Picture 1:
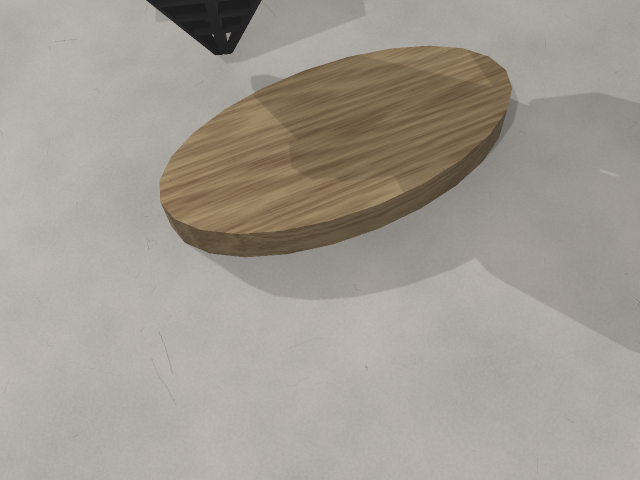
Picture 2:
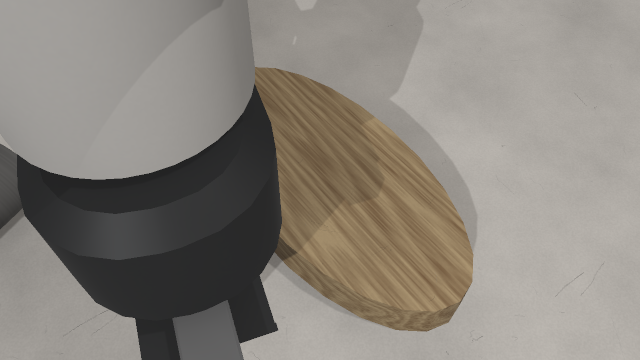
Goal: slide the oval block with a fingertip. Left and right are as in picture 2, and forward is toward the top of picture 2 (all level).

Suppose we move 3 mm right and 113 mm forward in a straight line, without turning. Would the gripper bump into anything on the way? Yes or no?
Yes
